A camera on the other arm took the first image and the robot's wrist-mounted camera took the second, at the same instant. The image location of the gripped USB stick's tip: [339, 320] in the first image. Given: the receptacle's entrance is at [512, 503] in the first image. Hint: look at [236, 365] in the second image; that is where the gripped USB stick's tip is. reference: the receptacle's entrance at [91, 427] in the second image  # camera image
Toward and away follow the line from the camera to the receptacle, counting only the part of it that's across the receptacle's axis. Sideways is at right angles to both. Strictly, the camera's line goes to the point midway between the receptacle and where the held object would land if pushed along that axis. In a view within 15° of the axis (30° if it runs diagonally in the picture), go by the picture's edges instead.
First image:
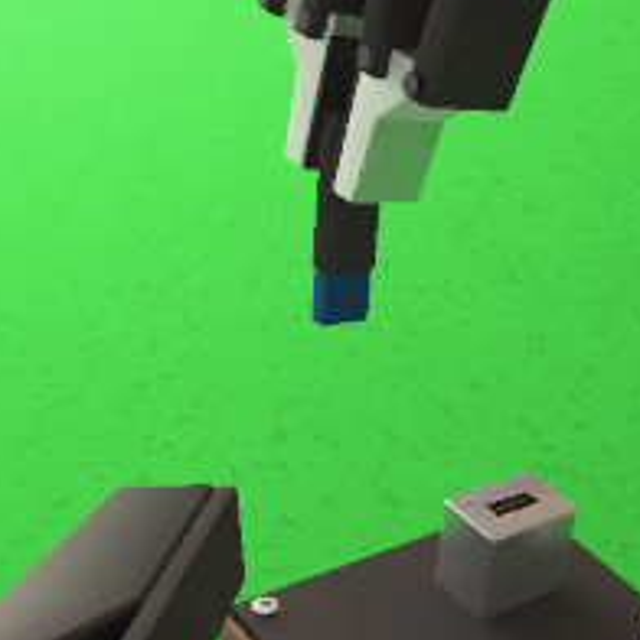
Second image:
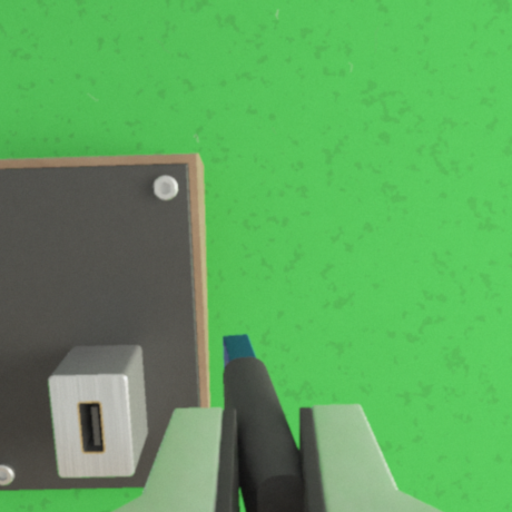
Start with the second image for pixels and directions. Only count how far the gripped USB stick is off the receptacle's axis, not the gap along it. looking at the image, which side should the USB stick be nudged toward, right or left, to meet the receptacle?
left

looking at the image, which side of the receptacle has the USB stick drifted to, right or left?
right

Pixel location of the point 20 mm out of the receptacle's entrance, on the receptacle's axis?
[71, 466]

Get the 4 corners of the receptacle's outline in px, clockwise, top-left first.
[78, 402], [100, 402], [104, 452], [83, 452]

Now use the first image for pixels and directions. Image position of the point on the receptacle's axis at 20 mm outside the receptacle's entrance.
[525, 431]

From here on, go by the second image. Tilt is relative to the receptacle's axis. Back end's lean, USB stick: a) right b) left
a

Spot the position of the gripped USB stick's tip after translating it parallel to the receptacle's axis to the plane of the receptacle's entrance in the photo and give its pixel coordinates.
[240, 313]

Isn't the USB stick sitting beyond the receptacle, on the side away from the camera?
No

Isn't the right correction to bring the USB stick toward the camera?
No

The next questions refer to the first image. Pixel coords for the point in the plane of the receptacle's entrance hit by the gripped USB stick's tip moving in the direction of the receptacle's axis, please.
[327, 455]

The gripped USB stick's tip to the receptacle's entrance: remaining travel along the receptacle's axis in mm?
36 mm

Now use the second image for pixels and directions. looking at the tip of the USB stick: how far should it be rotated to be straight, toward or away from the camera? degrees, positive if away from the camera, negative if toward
+1.8°

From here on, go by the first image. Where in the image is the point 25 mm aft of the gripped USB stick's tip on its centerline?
[347, 209]

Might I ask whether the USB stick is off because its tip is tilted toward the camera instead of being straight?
Yes

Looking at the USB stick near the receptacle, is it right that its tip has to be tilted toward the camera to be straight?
No
